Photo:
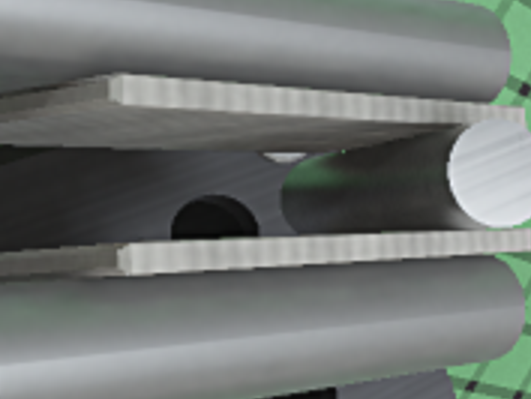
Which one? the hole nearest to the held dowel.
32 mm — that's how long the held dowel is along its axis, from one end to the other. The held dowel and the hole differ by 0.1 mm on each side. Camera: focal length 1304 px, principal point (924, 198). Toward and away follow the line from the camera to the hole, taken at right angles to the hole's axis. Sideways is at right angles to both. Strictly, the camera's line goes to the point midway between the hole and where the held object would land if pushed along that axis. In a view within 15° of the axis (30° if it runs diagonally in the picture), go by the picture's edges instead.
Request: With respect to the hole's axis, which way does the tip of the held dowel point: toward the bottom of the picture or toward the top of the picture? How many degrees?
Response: 5 degrees up
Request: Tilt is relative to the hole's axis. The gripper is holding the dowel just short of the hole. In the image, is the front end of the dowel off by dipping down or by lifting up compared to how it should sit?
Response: up
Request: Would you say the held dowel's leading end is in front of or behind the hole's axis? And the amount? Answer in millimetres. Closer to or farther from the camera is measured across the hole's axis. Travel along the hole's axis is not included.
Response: 3.0 mm behind
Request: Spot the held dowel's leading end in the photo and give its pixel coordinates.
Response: (326, 199)
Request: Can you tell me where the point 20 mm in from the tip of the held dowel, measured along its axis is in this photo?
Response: (427, 184)
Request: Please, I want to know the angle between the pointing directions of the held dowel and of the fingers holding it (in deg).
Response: 70
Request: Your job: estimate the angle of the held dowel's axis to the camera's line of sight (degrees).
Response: 21
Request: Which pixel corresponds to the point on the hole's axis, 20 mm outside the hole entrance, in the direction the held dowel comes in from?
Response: (291, 202)
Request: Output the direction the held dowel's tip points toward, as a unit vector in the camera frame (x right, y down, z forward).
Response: [-0.71, 0.06, 0.70]
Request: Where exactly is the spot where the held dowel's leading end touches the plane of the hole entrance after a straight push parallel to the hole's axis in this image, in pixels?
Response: (251, 231)
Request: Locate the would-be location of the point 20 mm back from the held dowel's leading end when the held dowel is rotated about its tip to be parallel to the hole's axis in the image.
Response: (424, 158)
